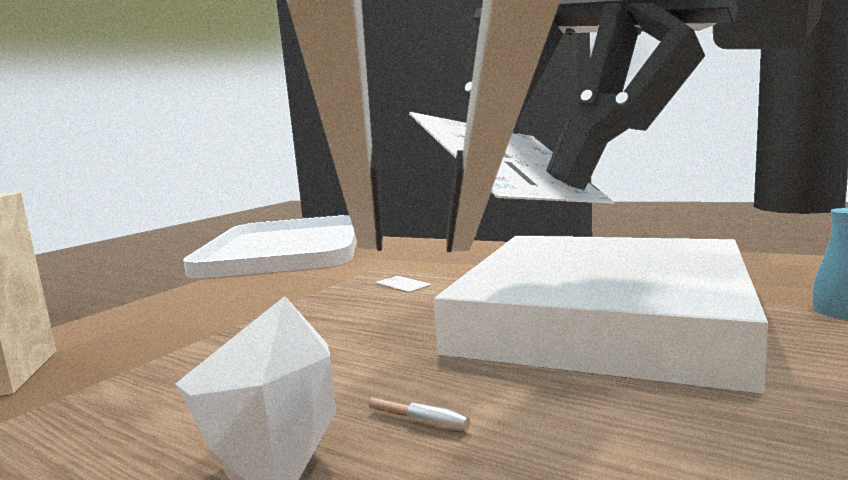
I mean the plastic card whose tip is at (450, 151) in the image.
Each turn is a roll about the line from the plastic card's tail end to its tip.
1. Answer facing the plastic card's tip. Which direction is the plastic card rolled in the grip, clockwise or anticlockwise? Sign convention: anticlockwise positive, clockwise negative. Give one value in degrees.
-26
